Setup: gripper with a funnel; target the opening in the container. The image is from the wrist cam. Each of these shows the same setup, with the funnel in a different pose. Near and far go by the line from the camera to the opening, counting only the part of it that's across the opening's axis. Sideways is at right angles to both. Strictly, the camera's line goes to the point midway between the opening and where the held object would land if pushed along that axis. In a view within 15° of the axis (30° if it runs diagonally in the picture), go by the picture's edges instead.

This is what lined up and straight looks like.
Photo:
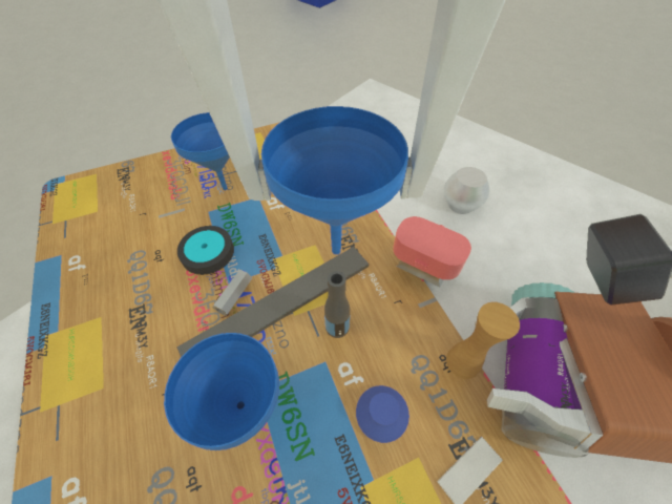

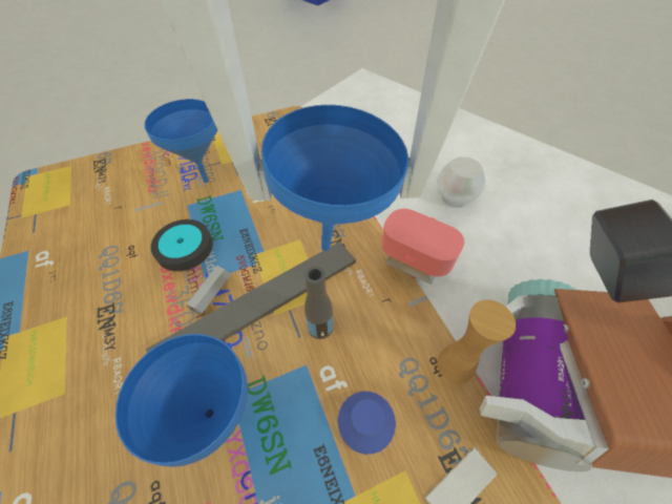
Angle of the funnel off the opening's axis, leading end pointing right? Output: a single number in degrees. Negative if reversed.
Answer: -5
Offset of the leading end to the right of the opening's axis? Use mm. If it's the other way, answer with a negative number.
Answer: 7.3
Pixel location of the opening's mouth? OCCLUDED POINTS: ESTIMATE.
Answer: (314, 274)
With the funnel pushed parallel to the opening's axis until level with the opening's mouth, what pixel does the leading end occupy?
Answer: (326, 258)
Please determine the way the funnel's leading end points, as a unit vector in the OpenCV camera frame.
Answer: [-0.08, 0.54, 0.84]
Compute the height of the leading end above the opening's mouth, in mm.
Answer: 11.1

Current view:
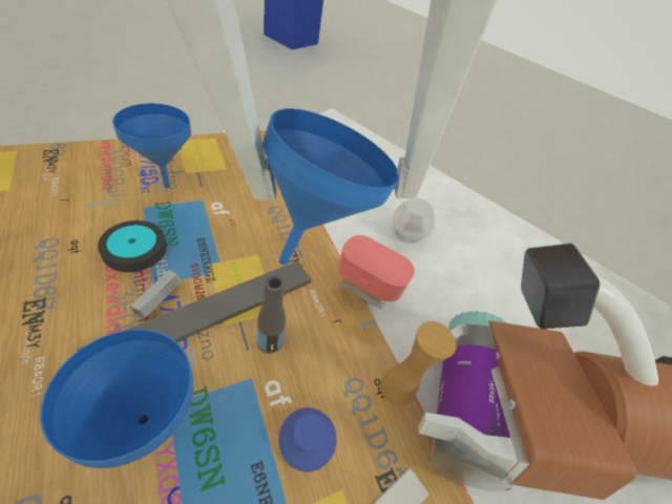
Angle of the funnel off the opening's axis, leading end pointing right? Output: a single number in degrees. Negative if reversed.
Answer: -15
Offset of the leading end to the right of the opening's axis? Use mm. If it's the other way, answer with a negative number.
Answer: 3.4
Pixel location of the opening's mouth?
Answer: (274, 282)
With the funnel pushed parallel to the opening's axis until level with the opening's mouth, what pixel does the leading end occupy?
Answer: (280, 287)
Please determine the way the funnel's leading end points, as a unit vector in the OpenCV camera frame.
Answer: [-0.41, 0.71, 0.57]
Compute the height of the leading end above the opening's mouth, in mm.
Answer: 23.5

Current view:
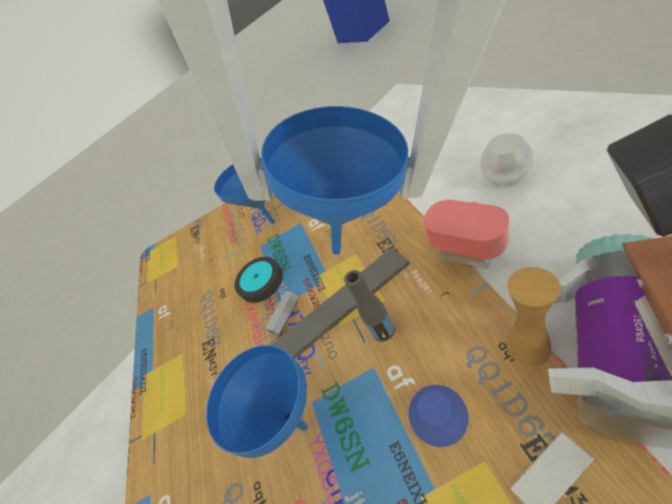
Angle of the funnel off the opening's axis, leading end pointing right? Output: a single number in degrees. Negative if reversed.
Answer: -17
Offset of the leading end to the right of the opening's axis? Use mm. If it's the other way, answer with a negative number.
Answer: -0.6
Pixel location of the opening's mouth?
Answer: (352, 277)
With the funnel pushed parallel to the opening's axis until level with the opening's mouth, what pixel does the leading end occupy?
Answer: (352, 279)
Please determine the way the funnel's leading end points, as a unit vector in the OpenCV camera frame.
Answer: [0.01, 0.59, 0.81]
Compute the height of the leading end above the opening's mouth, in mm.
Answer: 28.7
